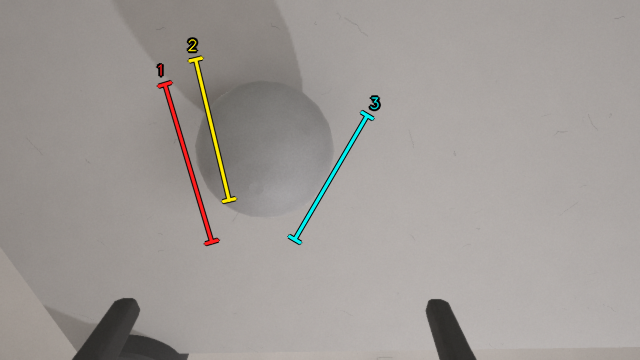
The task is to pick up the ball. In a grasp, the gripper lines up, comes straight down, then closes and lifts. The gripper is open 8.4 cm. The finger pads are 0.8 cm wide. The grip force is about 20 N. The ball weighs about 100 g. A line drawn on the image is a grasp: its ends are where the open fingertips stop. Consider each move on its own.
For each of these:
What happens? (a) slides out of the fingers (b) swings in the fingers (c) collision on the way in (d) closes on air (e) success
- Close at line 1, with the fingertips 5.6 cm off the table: d
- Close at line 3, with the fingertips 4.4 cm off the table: a
